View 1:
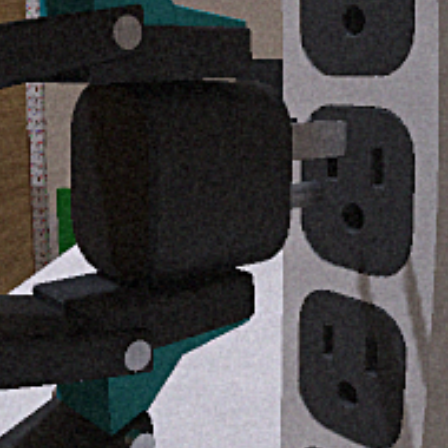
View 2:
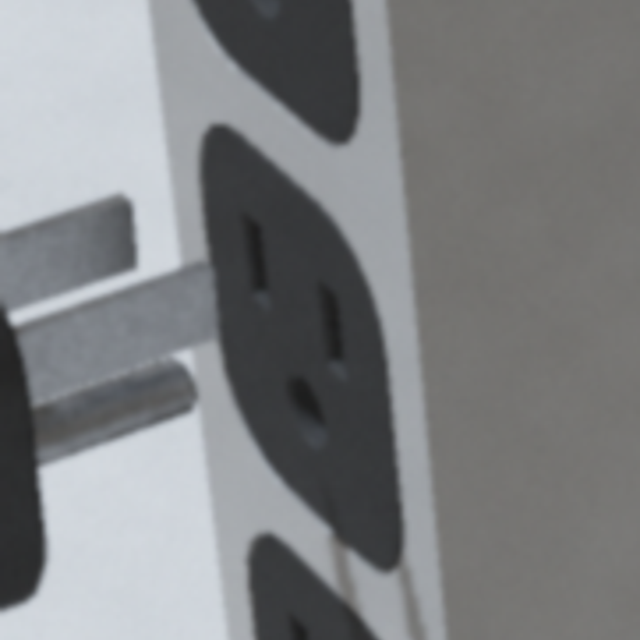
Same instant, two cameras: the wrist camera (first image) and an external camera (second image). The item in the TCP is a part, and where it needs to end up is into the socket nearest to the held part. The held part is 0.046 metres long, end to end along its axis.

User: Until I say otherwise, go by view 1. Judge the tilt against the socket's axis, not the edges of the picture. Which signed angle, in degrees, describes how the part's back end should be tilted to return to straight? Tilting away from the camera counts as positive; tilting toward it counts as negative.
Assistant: +3°
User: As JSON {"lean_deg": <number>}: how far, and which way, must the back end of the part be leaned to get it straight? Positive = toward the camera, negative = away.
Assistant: {"lean_deg": -3}
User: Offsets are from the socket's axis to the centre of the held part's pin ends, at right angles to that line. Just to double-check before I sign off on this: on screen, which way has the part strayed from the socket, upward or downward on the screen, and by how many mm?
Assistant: Upward, 6.4 mm
